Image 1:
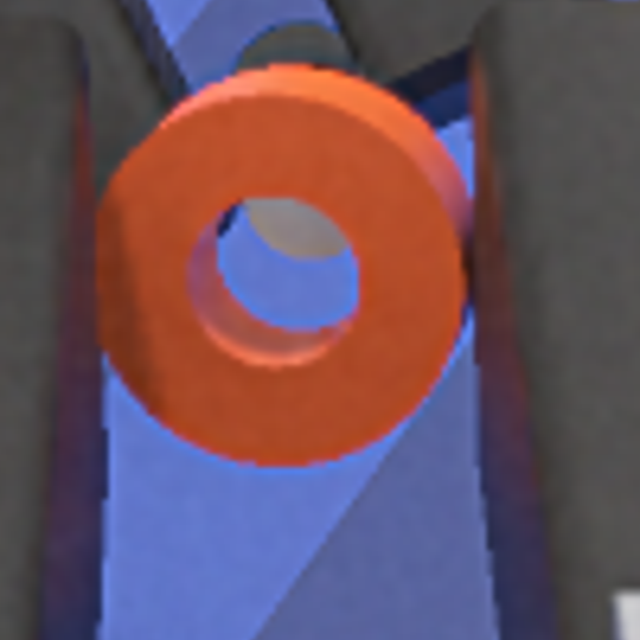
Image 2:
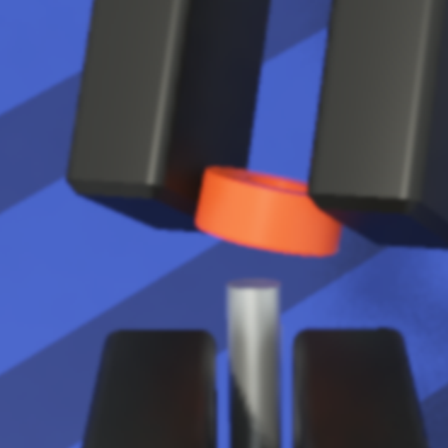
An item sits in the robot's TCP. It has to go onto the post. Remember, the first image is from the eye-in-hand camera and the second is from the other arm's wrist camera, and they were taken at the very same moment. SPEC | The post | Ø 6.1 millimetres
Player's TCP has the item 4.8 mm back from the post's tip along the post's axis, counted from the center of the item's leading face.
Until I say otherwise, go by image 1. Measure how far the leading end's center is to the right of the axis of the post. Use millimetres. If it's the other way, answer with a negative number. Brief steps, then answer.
Leading end at (298, 248), post at (311, 192)
Gap along the axis ≈ 4.8 mm
Pushed straight on, it lands at (297, 236)
Its miss has a component of 13.5 px to the left
Scale that way ≈ 22.33 px/mm
Offset = 13.5 / 22.33 = 0.6 mm
Answer: -0.6
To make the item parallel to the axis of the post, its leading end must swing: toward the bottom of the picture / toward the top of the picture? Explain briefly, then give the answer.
Leading end at (298, 248)
10 mm back along its center line: (258, 302)
If it were straight, that would be at (299, 274)
The difference has a component of 28.9 px toward the bottom of the picture
At about 24.29 px/mm, that's 28.9 / 24.29 = 1.2 mm
Its rear end leans asin(1.2 / 10) = 7° that way, so its leading end points toward the top of the picture
Answer: down
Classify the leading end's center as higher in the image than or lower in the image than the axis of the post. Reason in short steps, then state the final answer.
Leading end at (298, 248), post at (311, 192)
Gap along the axis ≈ 4.8 mm
Pushed straight on, it lands at (297, 236)
Its miss has a component of 44.2 px toward the bottom of the picture
Scale that way ≈ 22.31 px/mm
Offset = 44.2 / 22.31 = 2.0 mm
Answer: lower
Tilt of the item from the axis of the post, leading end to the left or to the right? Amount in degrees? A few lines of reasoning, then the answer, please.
Leading end at (298, 248)
10 mm back along its center line: (258, 302)
If it were straight, that would be at (299, 274)
The difference has a component of 41.2 px to the left
At about 24.33 px/mm, that's 41.2 / 24.33 = 1.7 mm
Its rear end leans asin(1.7 / 10) = 10° that way, so its leading end points to the right
Answer: right, 10 degrees
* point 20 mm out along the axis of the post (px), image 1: (315, 239)
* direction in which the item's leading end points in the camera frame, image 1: [0.16, -0.13, 0.98]
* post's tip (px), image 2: (253, 284)
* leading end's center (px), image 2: (266, 238)
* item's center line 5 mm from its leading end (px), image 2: (275, 195)
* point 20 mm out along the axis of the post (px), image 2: (252, 104)
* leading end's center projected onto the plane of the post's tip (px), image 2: (266, 281)
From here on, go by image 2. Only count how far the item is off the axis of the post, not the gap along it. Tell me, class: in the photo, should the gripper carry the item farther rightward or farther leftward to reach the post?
It should carry it farther leftward.
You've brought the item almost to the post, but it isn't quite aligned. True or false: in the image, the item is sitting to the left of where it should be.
False
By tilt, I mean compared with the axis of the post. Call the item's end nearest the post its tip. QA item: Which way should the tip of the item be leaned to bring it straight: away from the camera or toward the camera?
The tip should be leaned 2° away from the camera.
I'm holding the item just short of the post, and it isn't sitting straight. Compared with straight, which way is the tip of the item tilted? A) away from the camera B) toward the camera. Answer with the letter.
B
